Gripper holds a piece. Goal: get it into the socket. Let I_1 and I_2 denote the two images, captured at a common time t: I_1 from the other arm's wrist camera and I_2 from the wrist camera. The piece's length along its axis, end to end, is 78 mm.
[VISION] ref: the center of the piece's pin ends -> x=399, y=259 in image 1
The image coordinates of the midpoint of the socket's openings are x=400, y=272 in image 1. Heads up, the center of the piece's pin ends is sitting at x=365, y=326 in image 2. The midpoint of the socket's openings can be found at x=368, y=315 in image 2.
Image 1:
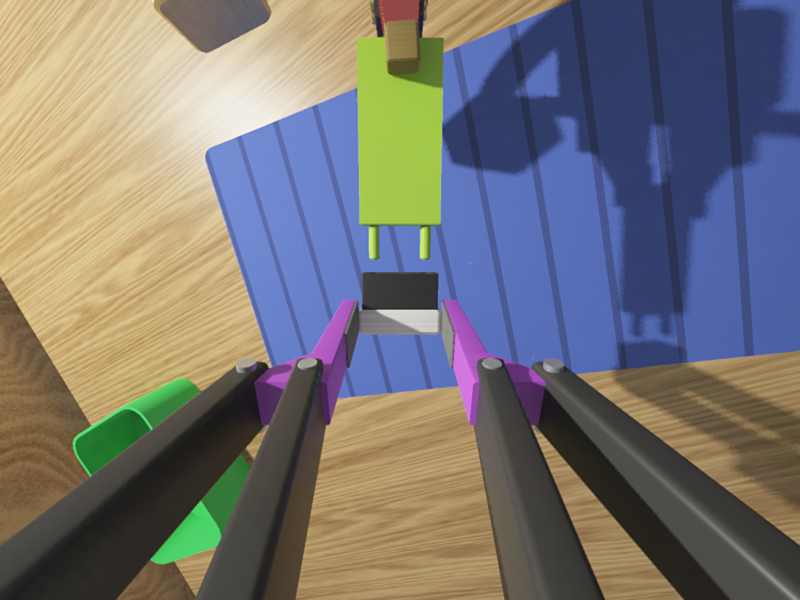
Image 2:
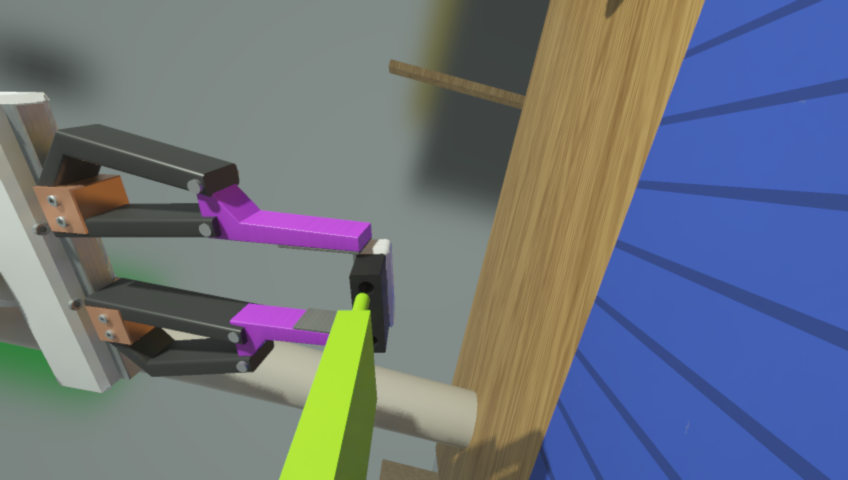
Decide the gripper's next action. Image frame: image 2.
It's lined up and straight, so guide it straight in.
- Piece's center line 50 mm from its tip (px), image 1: x=400, y=125
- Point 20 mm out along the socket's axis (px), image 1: x=400, y=221
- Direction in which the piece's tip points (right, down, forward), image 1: [0.00, 0.99, 0.15]
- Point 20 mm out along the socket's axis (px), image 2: x=358, y=359
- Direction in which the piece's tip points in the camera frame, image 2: [0.00, -0.41, 0.91]
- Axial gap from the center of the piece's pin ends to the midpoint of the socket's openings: 5.4 mm
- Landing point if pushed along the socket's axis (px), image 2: x=367, y=315
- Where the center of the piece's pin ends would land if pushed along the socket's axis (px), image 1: x=399, y=272
